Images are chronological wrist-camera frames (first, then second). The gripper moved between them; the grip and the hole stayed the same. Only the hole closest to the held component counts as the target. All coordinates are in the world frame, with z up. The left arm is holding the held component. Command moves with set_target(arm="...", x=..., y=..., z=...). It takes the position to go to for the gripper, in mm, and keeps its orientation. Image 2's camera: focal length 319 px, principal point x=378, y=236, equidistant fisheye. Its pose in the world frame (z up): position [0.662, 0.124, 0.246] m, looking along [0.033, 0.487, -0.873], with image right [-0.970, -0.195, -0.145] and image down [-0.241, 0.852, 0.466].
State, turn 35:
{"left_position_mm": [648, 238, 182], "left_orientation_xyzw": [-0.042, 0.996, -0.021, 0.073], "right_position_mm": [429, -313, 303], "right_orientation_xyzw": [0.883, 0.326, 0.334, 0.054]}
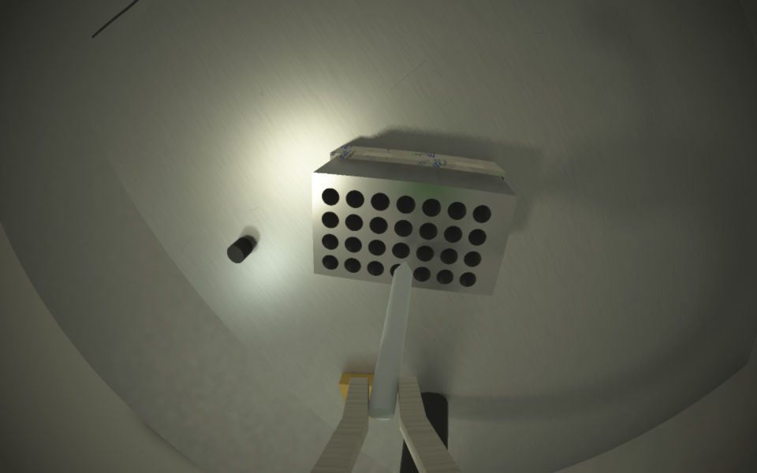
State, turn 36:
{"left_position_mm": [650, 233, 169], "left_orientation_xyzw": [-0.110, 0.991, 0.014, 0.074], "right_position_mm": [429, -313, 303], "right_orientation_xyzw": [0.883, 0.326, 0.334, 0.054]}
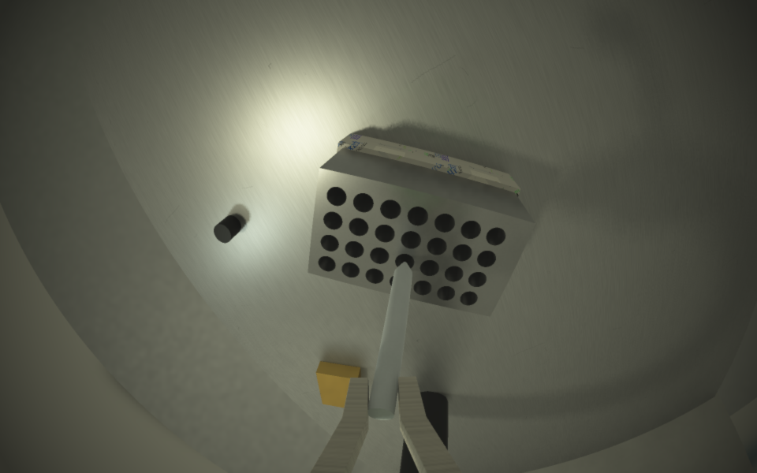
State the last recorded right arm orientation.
[0.883, 0.326, 0.334, 0.054]
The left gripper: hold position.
set_target(arm="left", x=650, y=233, z=169)
